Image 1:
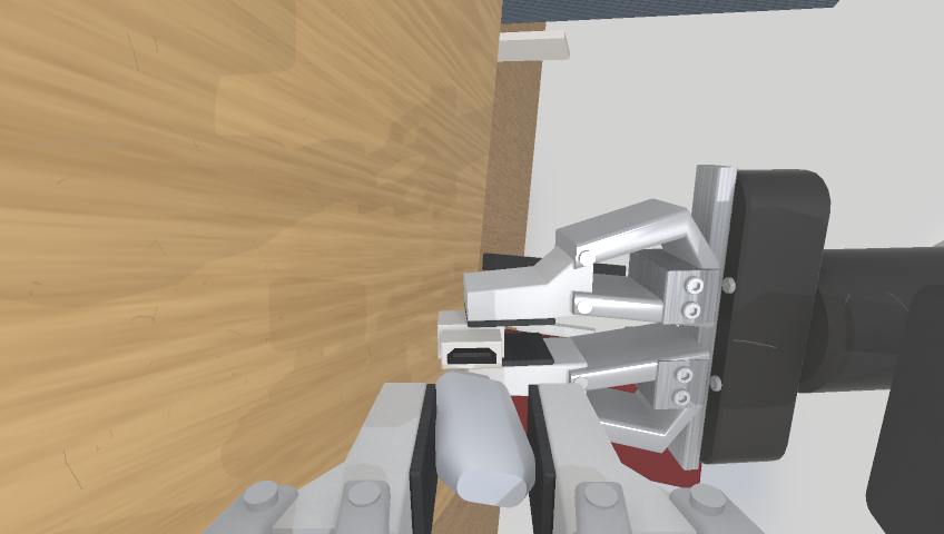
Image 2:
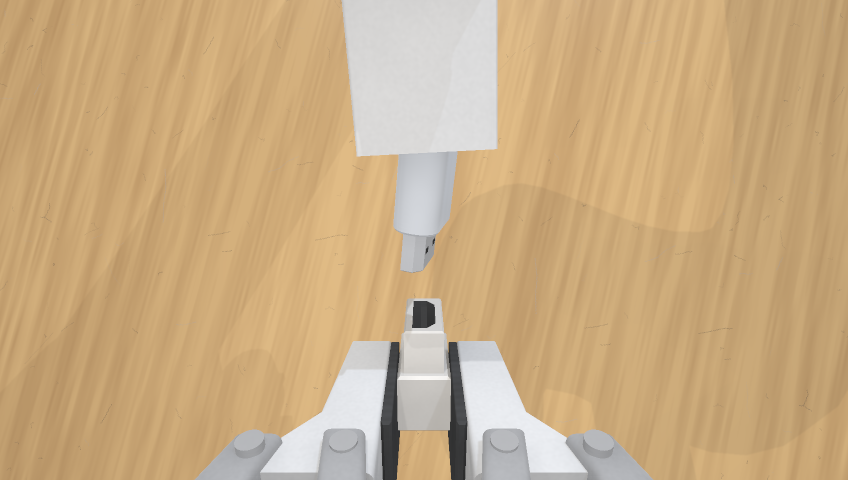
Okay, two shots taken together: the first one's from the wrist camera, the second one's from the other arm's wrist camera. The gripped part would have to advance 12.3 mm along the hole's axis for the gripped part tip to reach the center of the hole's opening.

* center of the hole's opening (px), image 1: (471, 356)
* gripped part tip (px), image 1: (468, 379)
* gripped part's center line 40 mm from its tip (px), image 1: (486, 461)
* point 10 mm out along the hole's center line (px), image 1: (472, 371)
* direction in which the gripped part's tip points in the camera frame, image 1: [-0.09, -0.16, 0.98]
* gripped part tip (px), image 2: (418, 261)
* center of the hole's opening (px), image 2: (423, 313)
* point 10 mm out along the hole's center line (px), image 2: (423, 272)
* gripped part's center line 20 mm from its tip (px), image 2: (427, 174)
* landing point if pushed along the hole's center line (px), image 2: (419, 311)
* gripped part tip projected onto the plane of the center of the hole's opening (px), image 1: (467, 359)
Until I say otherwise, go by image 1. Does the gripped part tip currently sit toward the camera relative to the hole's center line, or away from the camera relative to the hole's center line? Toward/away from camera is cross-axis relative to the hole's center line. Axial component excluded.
away
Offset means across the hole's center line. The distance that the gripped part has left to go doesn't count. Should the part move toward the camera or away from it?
toward
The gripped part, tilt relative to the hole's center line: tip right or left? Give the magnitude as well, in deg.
left, 4.3°
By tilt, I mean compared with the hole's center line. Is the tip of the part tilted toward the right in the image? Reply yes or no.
no
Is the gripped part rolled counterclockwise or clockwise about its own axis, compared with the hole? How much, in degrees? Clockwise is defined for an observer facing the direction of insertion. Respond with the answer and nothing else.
clockwise, 14.6°
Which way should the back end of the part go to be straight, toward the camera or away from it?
Away from the camera, by 5.4°.
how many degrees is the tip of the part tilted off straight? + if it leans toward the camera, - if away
-5.4°
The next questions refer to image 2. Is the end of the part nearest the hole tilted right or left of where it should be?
left
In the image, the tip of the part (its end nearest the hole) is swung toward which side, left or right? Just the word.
left
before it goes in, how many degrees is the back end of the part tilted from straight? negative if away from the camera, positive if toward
+4.3°
